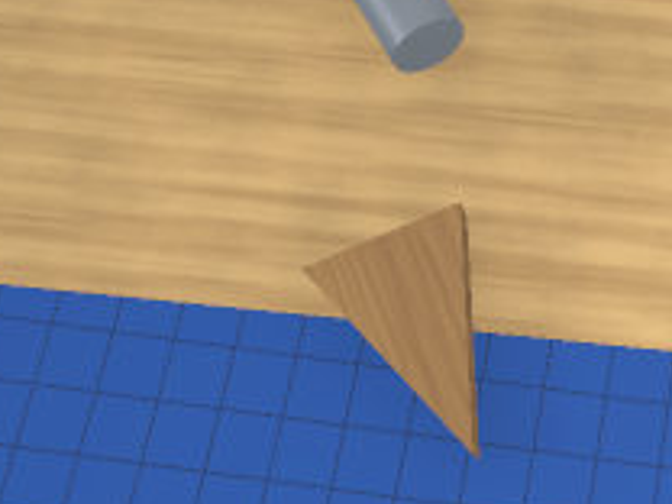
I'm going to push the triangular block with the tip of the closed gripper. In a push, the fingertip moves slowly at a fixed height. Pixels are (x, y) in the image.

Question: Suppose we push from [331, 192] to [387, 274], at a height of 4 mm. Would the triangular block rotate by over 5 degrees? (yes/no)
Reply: no
